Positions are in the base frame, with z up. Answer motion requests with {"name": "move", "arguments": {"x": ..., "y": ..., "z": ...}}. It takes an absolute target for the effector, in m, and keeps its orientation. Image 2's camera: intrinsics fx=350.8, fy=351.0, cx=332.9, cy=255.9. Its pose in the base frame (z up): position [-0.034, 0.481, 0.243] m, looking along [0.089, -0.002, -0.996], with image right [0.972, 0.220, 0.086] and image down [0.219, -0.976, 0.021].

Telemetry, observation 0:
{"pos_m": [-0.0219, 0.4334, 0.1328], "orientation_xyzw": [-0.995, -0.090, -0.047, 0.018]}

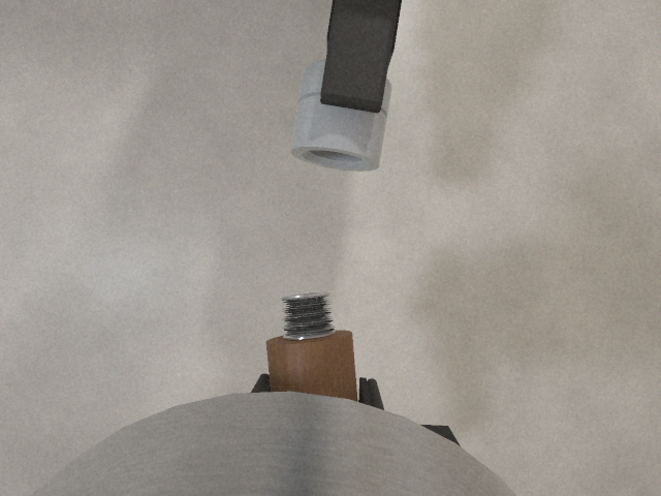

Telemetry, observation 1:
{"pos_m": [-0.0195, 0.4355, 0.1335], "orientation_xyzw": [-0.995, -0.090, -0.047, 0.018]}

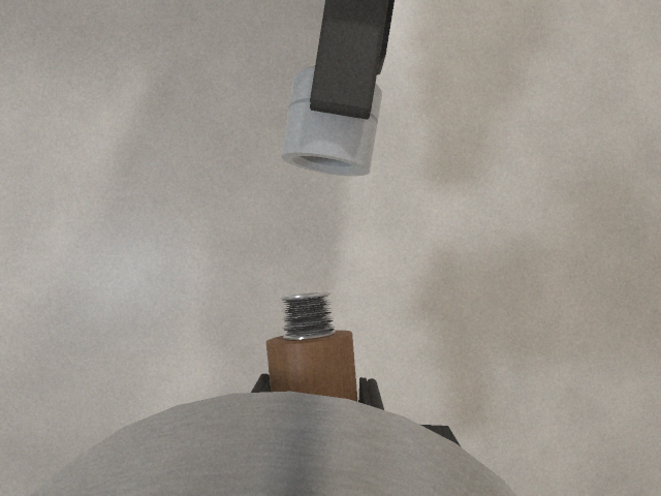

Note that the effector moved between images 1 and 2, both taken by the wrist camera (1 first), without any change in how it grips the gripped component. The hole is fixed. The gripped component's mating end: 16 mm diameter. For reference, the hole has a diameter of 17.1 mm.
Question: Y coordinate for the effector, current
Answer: 0.4355 m
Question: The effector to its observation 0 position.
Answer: {"name": "move", "arguments": {"x": -0.0219, "y": 0.4334, "z": 0.1328}}
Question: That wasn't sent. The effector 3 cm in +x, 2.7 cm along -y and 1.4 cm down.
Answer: {"name": "move", "arguments": {"x": 0.0105, "y": 0.4085, "z": 0.1195}}
